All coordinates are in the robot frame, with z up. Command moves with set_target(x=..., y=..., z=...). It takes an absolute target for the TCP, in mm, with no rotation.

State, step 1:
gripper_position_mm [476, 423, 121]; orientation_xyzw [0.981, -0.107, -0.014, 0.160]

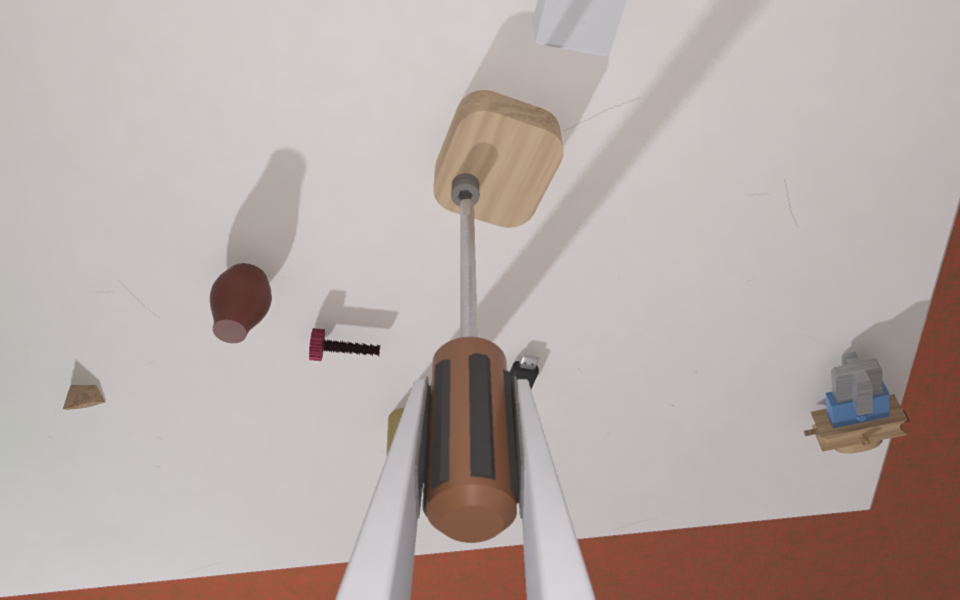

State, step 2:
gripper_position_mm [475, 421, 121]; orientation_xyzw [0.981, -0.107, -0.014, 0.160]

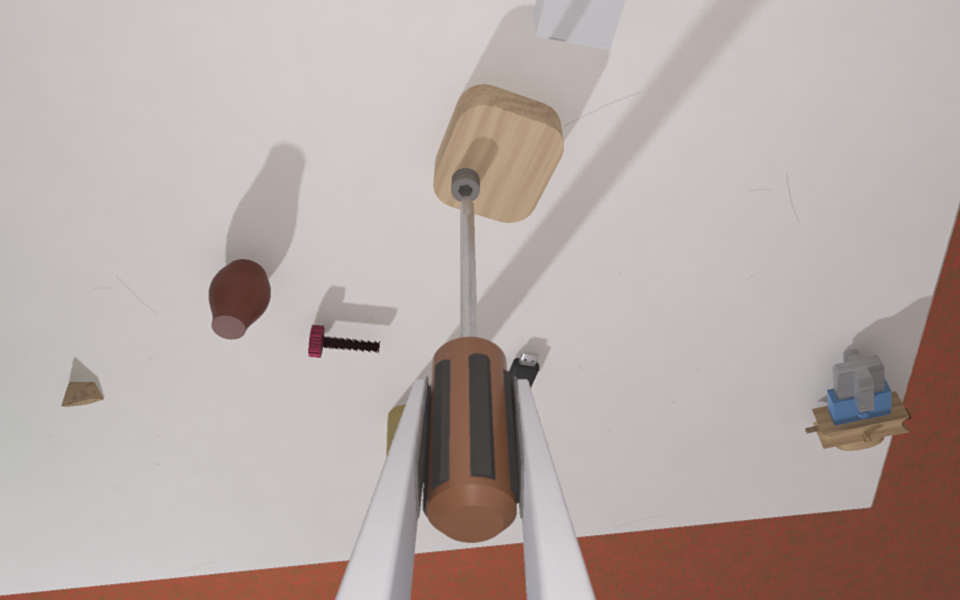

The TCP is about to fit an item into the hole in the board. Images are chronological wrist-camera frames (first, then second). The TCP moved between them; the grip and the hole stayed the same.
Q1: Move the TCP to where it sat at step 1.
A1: set_target(x=476, y=423, z=121)
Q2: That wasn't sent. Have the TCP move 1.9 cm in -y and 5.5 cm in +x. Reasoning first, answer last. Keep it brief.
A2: Now at [475, 421, 121]
Move by [55, -19, 0]
x: 475 + 55 = 530
y: 421 - 19 = 402
z: 121 + 0 = 121
=> set_target(x=530, y=402, z=121)
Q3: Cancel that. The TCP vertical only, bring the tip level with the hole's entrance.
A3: set_target(x=475, y=421, z=110)
